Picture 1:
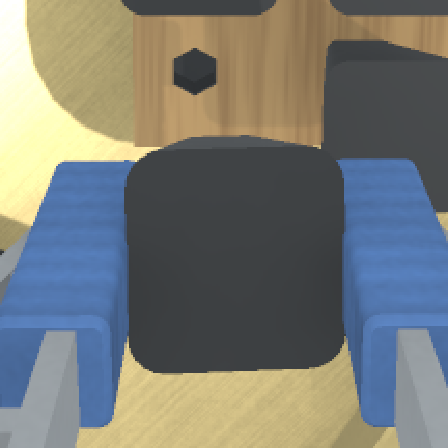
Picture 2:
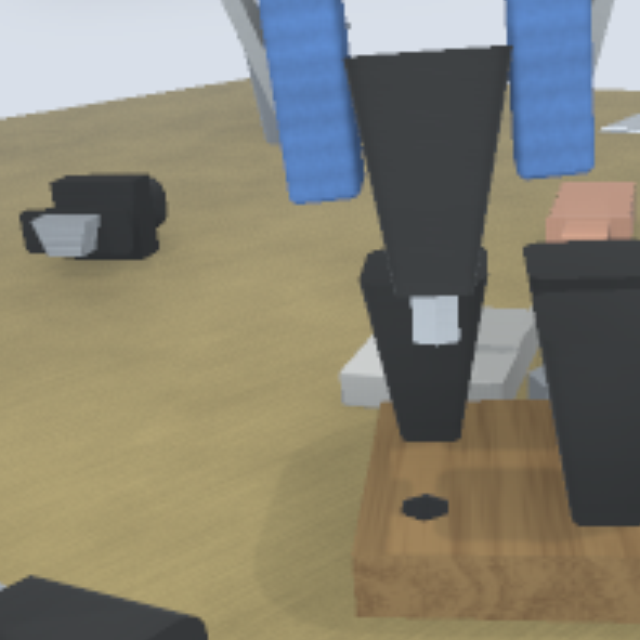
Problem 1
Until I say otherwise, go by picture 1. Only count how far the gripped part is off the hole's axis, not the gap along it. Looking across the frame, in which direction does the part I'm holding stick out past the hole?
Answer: To the right.
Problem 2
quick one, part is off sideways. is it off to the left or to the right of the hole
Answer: to the right
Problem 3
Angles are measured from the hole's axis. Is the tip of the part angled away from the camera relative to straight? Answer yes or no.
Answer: yes
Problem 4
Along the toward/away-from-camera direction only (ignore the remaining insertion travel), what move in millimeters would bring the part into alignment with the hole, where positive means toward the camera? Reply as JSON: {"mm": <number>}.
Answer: {"mm": 3.5}
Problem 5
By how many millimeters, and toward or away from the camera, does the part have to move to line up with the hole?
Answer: 3.5 mm toward the camera.
